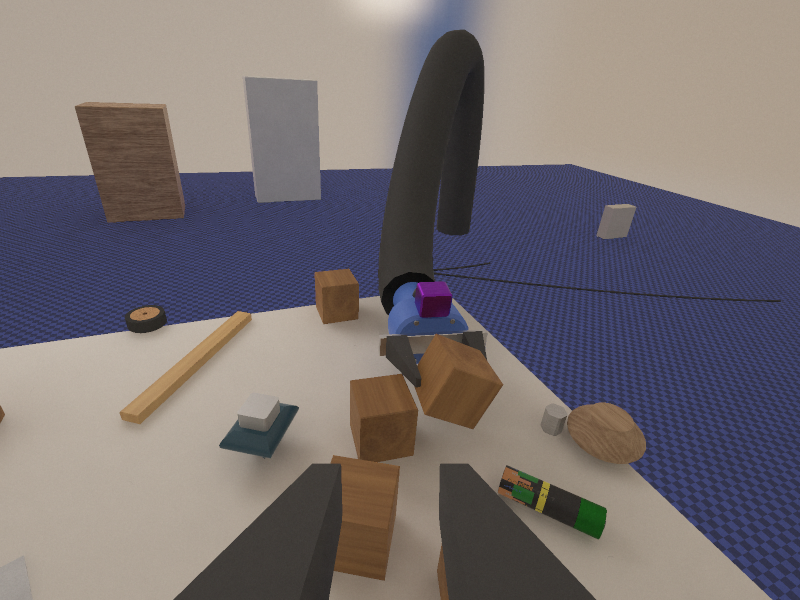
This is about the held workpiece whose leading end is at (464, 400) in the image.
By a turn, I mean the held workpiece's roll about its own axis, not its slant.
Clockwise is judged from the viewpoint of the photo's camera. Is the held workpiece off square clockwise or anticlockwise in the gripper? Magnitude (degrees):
clockwise, 25°
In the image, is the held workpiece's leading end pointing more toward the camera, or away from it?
toward
